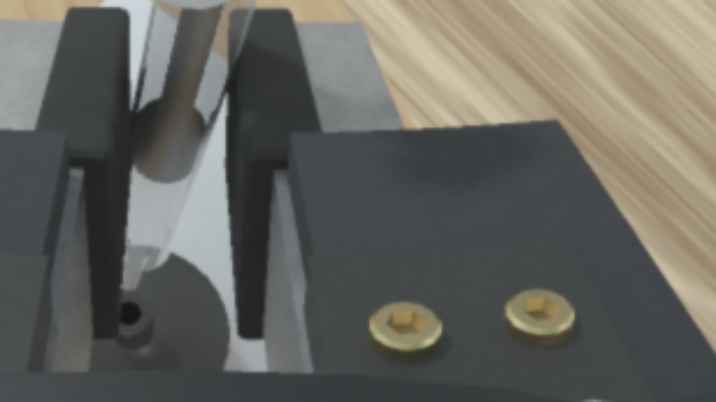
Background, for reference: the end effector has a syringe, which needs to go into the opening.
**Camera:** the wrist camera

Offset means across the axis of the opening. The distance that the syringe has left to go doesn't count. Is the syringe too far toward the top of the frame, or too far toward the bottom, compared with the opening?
Too far toward the bottom

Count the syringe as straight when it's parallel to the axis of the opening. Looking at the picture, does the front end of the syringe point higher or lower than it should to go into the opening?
lower

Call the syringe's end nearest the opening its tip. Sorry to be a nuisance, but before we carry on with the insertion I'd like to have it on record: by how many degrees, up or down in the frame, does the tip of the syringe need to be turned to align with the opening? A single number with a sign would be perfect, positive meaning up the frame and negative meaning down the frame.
+5°

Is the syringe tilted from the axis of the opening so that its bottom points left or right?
Left

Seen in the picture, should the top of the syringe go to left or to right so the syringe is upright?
left

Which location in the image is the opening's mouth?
(128, 313)

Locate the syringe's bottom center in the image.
(128, 281)

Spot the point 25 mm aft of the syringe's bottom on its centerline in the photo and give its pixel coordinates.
(144, 226)

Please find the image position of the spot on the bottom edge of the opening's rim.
(128, 325)

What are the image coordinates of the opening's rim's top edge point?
(128, 301)

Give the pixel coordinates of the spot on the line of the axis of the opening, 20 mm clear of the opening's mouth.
(123, 289)

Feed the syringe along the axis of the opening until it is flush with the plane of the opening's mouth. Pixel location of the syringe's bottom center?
(136, 317)
